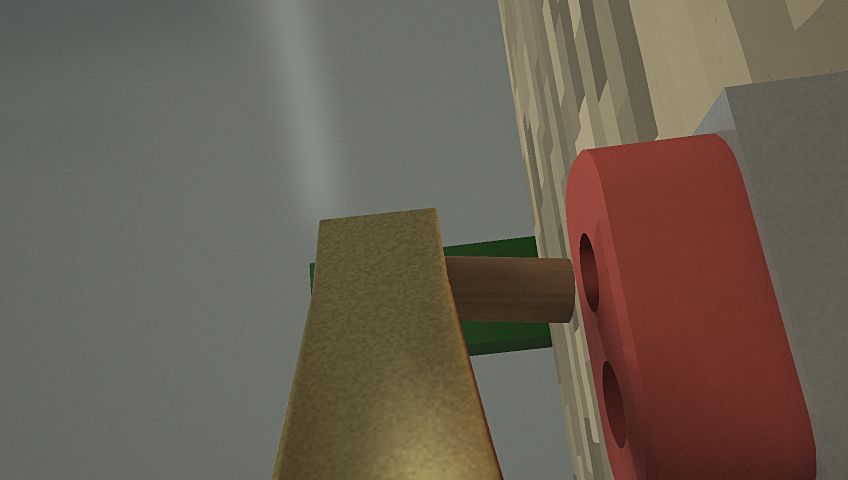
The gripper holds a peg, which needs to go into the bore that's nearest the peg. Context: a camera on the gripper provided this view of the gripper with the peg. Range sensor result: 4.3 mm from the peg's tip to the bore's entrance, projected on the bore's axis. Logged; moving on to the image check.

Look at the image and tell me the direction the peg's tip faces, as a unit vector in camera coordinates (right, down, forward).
[1.00, 0.02, -0.01]
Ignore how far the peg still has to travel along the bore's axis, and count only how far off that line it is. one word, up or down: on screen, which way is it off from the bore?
down
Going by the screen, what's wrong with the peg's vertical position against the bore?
It's low
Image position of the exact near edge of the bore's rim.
(597, 271)
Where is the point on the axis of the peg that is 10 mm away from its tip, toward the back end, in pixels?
(507, 289)
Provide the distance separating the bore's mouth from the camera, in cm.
11.1 cm
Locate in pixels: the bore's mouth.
(588, 272)
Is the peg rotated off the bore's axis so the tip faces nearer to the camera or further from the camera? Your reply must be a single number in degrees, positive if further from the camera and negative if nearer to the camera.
+3.7
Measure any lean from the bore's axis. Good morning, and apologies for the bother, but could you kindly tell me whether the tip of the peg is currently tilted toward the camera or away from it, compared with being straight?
Away
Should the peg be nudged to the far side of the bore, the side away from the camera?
Yes
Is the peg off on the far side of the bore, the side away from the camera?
No
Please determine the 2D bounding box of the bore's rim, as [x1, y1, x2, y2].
[579, 232, 598, 312]
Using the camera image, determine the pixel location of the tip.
(567, 290)
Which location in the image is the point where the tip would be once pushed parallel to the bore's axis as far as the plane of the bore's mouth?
(593, 287)
